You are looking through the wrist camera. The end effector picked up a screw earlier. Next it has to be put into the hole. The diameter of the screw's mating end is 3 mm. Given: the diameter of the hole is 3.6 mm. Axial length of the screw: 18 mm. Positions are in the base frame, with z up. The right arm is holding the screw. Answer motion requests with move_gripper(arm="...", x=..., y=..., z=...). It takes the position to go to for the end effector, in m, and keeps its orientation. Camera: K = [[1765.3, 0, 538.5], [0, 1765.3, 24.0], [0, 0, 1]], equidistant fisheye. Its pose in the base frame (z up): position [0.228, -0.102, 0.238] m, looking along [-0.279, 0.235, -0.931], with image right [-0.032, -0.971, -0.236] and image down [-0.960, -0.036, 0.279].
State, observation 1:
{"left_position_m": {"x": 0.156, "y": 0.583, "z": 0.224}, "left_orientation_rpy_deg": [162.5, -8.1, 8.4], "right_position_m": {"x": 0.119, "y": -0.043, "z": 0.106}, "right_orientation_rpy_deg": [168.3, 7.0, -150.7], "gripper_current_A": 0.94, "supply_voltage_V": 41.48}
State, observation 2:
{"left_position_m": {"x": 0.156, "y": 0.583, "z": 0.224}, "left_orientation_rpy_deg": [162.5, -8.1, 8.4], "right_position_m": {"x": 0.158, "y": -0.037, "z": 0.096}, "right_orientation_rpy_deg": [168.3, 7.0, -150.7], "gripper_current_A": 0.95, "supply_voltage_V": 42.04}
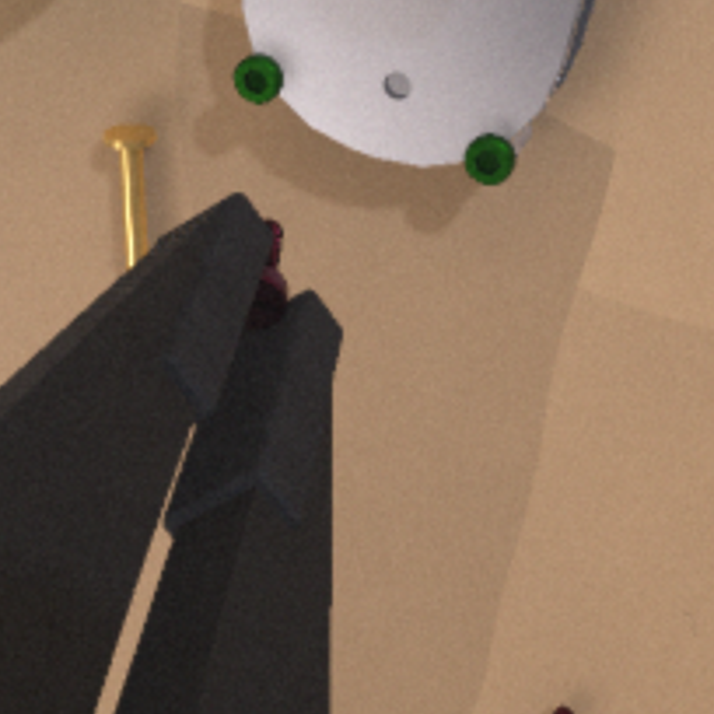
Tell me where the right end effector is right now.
{"x": 0.158, "y": -0.037, "z": 0.096}
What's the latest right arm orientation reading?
[168.3, 7.0, -150.7]
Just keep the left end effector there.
move_gripper(arm="left", x=0.156, y=0.583, z=0.224)
